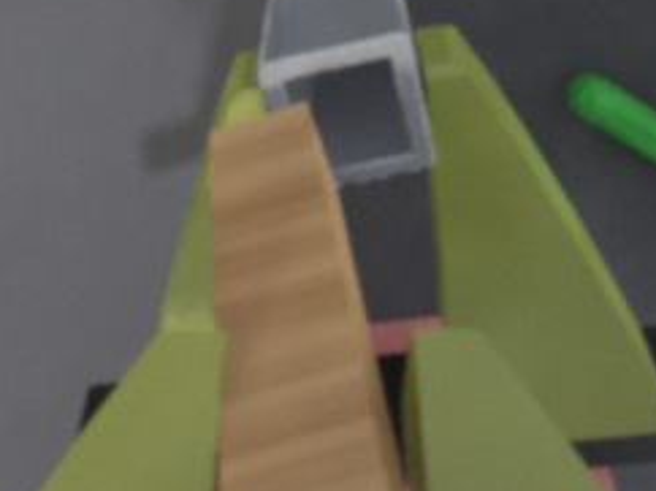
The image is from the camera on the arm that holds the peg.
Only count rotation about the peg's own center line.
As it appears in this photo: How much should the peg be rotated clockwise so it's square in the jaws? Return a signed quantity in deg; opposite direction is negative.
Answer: +16
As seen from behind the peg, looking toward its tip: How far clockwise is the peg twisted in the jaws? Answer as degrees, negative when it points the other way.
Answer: -16
